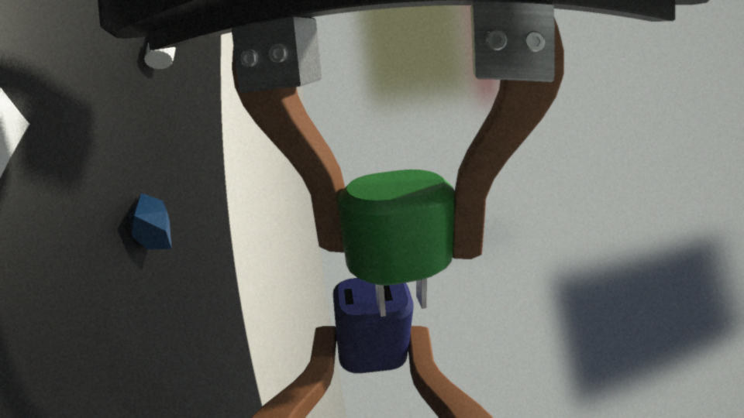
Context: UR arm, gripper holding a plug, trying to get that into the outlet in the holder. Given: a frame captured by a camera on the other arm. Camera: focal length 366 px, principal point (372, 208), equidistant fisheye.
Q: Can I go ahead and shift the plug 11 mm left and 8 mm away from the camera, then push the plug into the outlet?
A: No. Tilt the plug's tail end 5° right and 5° towards the camera, pivoting on its tip. Twist it 2° clockwise, as seen from its tail end. Then make that move, and push it straight in.

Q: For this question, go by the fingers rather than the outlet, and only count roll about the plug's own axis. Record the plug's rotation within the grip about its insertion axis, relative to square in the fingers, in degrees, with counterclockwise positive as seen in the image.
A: +23°

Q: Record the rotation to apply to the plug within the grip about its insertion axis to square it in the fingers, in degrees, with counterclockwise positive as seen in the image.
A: -23°

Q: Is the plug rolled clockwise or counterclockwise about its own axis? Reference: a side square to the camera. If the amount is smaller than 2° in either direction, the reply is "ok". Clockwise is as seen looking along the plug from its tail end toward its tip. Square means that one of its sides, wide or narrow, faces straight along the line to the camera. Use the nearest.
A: Counterclockwise
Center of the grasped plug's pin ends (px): (401, 306)
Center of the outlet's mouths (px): (368, 294)
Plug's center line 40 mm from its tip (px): (395, 186)
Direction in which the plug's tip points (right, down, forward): [0.08, 0.90, 0.43]
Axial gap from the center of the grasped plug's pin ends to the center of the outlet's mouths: 3 mm
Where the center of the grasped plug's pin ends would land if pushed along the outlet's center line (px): (401, 312)
